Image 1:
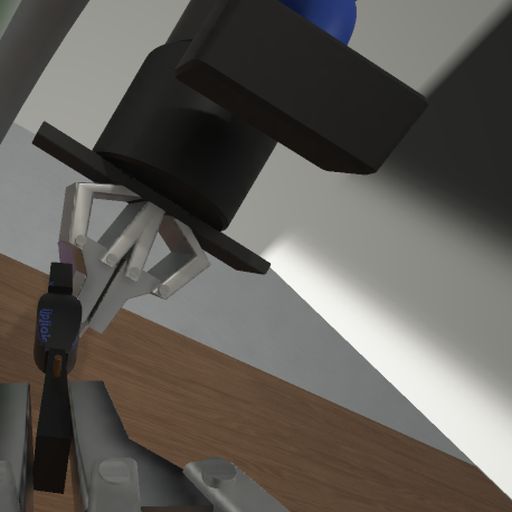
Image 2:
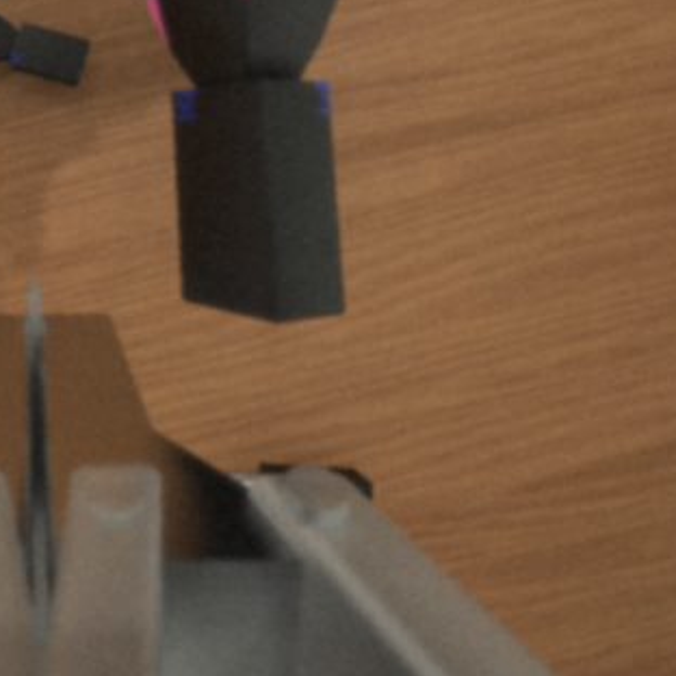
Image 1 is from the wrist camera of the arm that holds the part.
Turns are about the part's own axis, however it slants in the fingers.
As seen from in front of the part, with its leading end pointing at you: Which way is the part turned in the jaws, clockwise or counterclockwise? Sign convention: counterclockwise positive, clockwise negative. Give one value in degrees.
6.7
